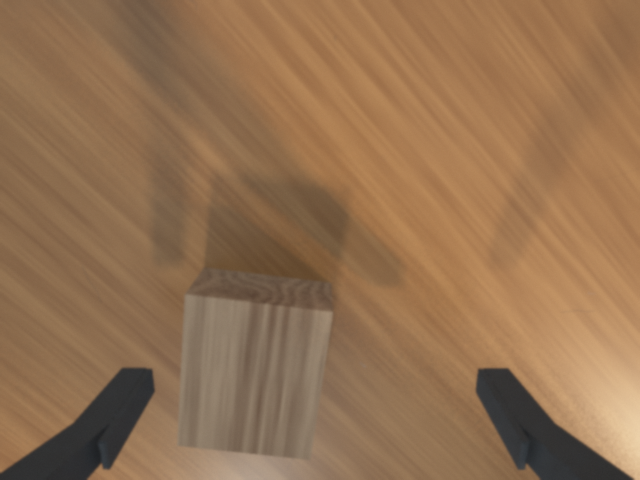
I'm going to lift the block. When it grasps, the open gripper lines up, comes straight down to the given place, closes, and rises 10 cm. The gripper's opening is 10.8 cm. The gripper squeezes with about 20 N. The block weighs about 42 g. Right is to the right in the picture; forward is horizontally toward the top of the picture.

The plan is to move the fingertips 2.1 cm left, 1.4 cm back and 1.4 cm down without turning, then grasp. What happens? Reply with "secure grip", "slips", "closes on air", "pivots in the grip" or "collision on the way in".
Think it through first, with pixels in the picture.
Open fingertips: [114, 391] and [402, 391]
Their height above the table: 1.1 cm
Way in: clear.
The fingers overlap it by 1.4 cm from their tips.
Width at the pads: 4.8 cm
Once gripped, the pads press on it about 5° from head-on.
Weight: about 42 g
Center of mass: [256, 362], 1.3 cm horizontally from the middle of where it's gripped
The pads can hold that.
Answer: secure grip

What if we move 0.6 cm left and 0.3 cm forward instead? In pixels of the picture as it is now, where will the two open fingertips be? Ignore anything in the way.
[136, 372] and [459, 372]

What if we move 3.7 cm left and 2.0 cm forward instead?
[32, 325] and [366, 326]

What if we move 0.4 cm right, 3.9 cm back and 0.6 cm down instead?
[182, 462] and [472, 462]

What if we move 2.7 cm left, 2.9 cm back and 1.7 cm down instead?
[106, 418] and [383, 419]
